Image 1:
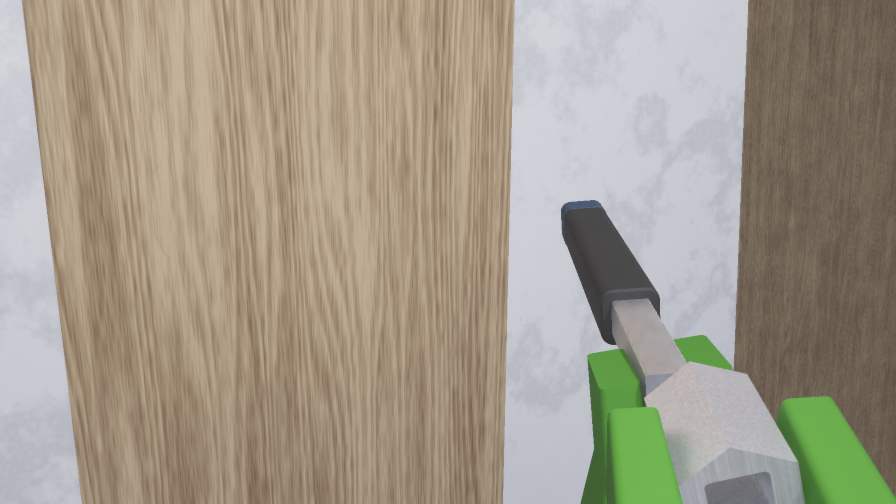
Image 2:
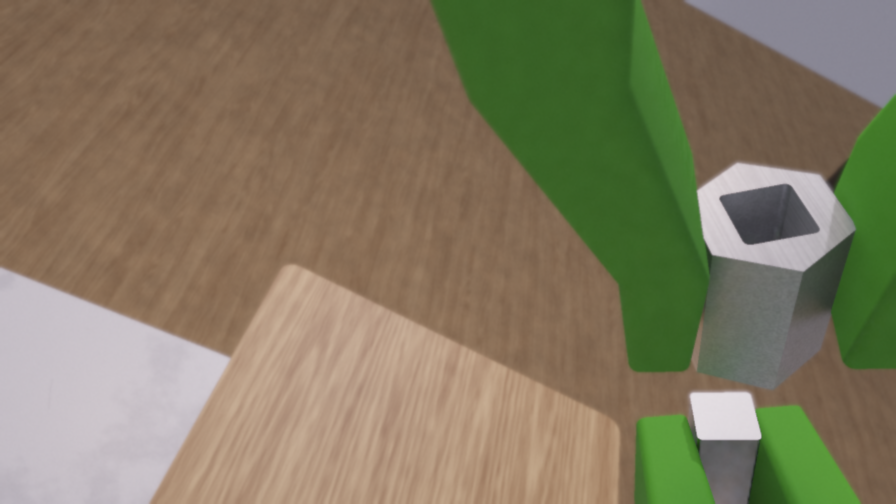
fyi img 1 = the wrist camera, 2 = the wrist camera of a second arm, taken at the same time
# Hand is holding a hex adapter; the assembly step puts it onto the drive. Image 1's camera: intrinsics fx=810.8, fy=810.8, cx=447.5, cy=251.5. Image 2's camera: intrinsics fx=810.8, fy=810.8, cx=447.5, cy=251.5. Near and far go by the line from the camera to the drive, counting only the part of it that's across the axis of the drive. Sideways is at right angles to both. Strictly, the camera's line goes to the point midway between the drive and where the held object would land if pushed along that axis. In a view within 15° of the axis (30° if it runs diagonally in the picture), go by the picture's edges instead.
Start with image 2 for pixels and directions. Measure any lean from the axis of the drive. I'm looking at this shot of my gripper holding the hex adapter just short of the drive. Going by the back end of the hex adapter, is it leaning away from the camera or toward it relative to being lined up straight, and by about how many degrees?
Toward the camera, 7°
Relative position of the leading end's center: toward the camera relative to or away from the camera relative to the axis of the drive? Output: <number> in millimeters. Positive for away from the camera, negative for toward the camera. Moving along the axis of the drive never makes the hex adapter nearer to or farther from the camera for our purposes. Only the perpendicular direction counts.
4
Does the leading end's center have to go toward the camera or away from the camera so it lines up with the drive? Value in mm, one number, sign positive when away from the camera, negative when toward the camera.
-4
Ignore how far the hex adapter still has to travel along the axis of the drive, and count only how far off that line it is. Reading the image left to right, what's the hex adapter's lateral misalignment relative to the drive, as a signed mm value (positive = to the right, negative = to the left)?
+1 mm
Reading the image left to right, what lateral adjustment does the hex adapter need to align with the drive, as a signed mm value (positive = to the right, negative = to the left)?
-1 mm
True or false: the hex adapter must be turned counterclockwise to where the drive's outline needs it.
False
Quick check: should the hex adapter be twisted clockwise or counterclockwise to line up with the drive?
clockwise
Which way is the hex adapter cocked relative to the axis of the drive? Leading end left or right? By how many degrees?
Left, 1 degree
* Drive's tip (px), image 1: x=670, y=395
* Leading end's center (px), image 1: x=699, y=409
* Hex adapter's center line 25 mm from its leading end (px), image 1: x=741, y=502
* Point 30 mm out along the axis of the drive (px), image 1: x=711, y=477
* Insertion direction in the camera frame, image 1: [0.04, -0.28, 0.96]
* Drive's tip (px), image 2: x=724, y=415
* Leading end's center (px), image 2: x=744, y=334
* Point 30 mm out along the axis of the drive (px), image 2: x=744, y=271
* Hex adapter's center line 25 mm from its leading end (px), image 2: x=767, y=214
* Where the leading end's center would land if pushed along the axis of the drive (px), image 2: x=735, y=396
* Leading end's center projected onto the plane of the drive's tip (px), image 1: x=681, y=376
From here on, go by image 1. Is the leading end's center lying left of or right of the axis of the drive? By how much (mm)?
Right, 4 mm
